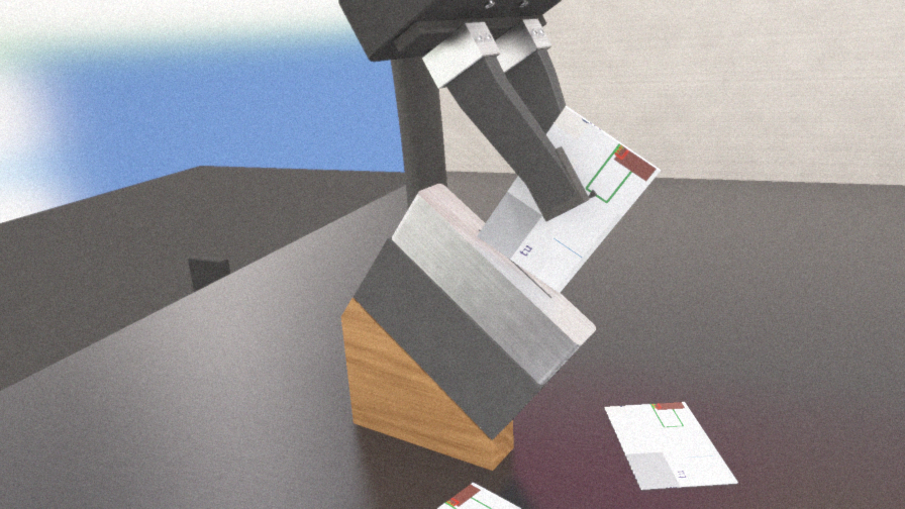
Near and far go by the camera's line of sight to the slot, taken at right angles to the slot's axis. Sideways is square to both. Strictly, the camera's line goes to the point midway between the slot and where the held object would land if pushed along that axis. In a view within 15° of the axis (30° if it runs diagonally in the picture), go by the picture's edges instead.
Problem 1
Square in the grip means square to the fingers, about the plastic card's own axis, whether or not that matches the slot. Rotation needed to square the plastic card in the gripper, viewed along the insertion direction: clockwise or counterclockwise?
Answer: Clockwise

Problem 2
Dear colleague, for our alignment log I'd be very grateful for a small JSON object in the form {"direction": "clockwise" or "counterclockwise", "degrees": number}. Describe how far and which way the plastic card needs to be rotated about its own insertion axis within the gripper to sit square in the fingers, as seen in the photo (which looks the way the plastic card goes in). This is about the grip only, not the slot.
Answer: {"direction": "clockwise", "degrees": 16}

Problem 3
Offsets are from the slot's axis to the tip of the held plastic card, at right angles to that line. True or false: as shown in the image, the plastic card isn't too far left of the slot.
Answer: True

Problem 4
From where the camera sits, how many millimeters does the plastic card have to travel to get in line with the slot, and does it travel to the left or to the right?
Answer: 2 mm, to the left

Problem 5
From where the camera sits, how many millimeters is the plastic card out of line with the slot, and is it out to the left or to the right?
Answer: 2 mm, to the right

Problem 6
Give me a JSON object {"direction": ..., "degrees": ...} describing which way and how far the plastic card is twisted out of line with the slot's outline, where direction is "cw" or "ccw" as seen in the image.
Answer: {"direction": "ccw", "degrees": 16}

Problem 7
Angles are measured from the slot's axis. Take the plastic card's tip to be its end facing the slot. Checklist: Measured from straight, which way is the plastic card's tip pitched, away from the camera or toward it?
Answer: The tip is pitched 3° toward the camera.

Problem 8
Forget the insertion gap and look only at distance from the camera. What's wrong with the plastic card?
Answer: Too close to the camera.

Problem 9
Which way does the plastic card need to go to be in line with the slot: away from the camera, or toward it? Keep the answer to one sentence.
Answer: It needs to go away from the camera.

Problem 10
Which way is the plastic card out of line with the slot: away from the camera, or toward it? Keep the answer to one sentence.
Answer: It is out of line toward the camera.
